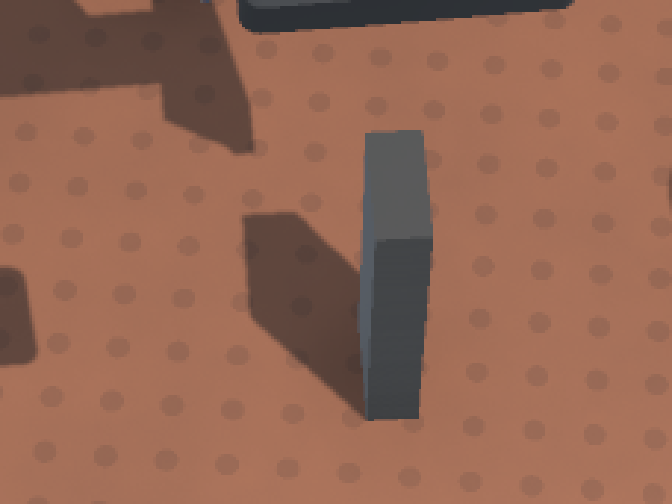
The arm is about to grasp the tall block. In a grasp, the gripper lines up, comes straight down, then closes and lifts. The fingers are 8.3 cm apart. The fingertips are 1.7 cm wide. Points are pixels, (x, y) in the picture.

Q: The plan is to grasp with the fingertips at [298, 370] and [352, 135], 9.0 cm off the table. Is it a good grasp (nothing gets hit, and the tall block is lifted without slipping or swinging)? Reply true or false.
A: false
